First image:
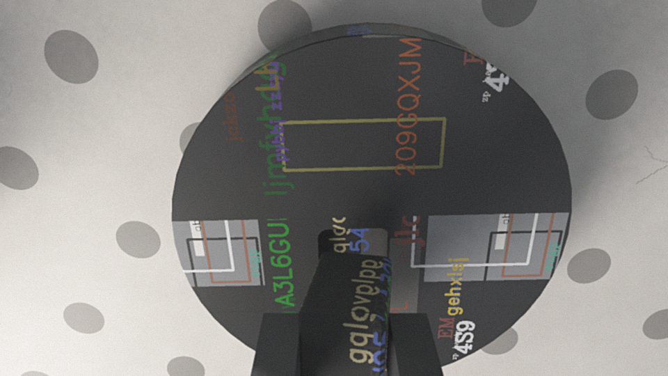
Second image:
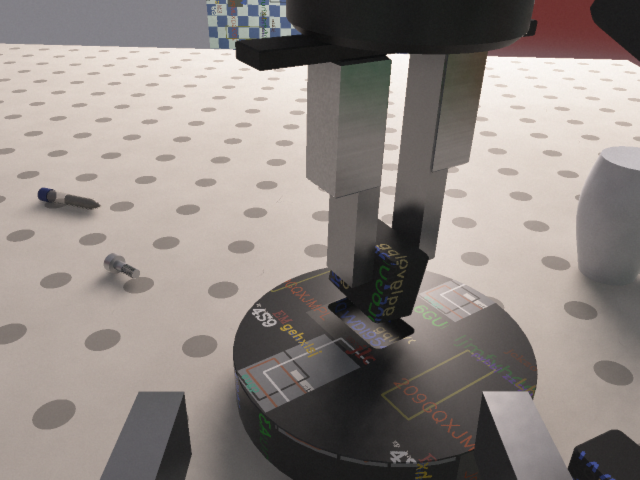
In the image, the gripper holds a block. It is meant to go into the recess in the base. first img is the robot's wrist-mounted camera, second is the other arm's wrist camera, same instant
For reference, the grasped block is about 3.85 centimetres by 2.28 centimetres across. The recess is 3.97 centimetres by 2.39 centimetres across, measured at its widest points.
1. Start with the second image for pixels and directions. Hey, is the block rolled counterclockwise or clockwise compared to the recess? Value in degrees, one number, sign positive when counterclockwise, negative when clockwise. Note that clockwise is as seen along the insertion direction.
-1
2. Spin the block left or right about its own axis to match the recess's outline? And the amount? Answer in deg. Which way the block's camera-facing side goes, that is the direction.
Right, 1°
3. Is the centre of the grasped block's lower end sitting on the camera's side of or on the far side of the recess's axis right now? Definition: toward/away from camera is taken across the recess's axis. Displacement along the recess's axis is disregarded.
Far side
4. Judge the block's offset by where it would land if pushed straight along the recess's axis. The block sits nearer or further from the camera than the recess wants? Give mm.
Further, 2 mm.
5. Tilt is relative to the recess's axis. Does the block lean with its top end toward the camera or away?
away
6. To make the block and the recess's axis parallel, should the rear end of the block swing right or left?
Left
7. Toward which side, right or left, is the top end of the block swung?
right
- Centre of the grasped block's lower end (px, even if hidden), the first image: (355, 303)
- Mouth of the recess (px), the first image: (354, 278)
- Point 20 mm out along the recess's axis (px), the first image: (356, 317)
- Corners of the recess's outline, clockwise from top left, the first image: (317, 229), (390, 227), (387, 321), (321, 323)
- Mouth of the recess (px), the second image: (369, 318)
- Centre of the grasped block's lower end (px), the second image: (368, 297)
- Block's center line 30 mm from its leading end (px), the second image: (384, 239)
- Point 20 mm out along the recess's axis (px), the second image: (372, 282)
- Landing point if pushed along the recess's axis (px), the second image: (367, 315)
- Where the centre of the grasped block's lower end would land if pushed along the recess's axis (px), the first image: (353, 282)
